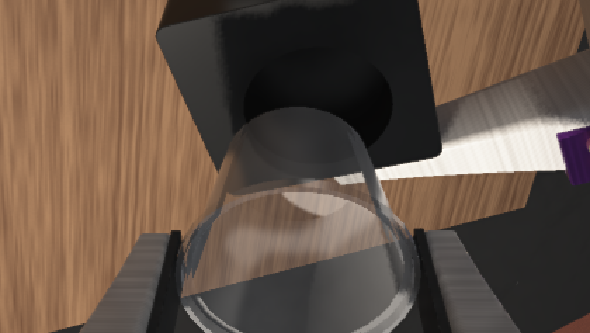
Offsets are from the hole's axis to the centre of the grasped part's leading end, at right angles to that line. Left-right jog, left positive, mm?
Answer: -5.3 mm
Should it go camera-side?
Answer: Yes.
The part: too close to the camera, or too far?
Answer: Too far
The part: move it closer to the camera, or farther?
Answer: Closer
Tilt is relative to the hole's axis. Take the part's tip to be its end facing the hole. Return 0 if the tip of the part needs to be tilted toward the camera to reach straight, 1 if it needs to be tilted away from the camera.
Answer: 0
